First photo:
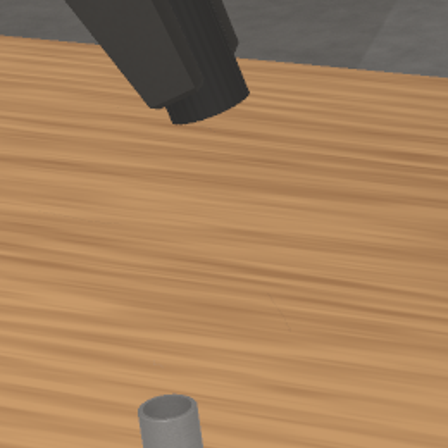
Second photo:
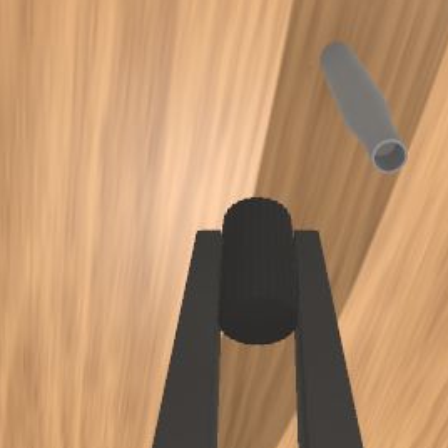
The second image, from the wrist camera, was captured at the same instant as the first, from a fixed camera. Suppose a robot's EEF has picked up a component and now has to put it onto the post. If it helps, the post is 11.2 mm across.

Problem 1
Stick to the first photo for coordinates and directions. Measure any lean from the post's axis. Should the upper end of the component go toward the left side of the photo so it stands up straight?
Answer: No
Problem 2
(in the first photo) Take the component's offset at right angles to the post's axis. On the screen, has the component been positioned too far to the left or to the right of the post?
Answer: It has been positioned too far to the right.
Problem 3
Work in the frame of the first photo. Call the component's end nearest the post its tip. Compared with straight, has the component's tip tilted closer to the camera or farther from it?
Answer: Closer to the camera.
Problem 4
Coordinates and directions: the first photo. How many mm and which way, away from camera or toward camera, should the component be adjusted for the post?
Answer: 36.6 mm toward the camera.
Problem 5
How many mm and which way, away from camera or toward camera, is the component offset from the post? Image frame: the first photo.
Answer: 36.6 mm away from the camera.
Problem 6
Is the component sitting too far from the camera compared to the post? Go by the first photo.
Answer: Yes
